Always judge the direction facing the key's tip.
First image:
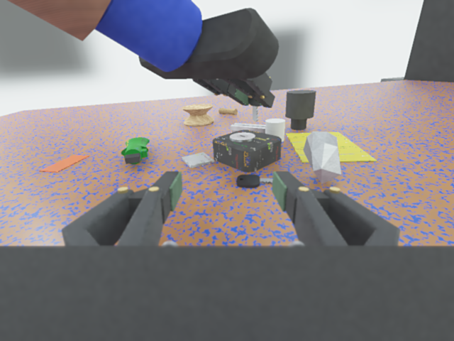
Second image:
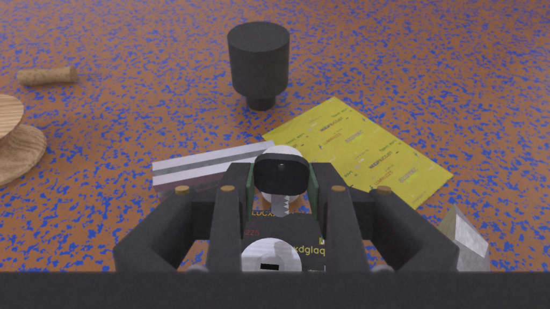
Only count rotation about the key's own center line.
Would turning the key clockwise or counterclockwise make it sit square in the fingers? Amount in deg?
5.6° clockwise
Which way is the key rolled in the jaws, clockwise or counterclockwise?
counterclockwise
